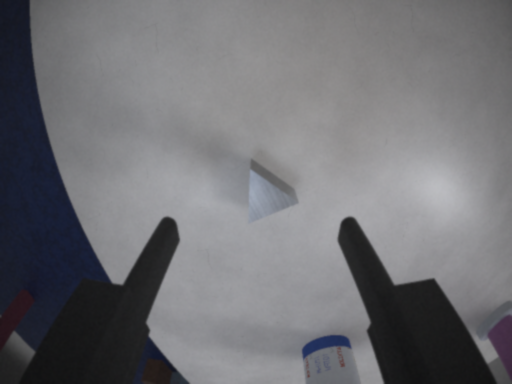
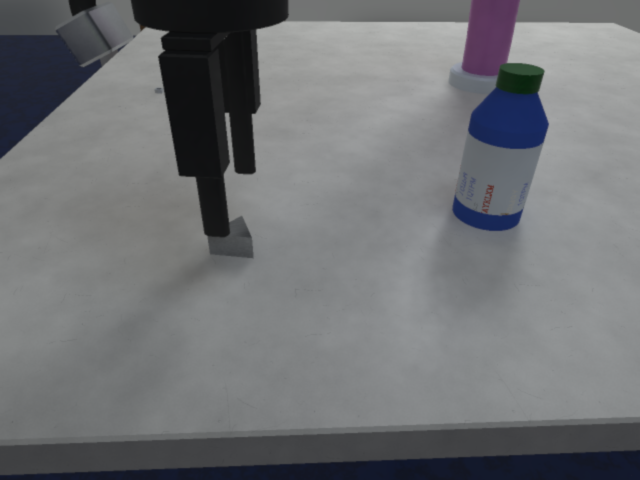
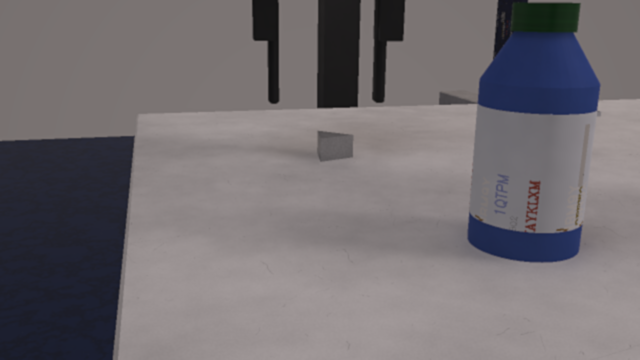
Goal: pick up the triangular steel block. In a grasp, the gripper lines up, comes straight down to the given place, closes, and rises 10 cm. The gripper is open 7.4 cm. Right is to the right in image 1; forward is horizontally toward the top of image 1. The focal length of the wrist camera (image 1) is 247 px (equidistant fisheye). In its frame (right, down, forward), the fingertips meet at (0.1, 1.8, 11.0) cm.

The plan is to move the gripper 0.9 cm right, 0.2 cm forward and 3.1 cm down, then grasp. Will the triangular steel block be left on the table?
No

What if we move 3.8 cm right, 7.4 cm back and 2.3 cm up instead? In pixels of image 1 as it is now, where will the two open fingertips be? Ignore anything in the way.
(260, 355) and (378, 343)
